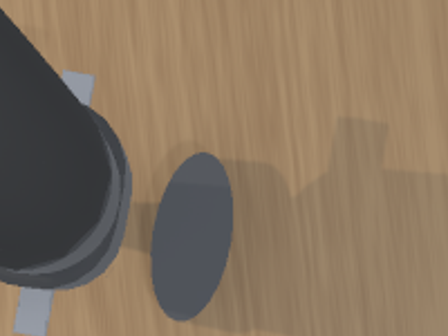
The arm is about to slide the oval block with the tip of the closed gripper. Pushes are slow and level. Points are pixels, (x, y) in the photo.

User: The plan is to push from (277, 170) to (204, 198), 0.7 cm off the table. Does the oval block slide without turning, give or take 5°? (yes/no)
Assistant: no

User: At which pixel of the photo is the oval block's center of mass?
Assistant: (192, 237)
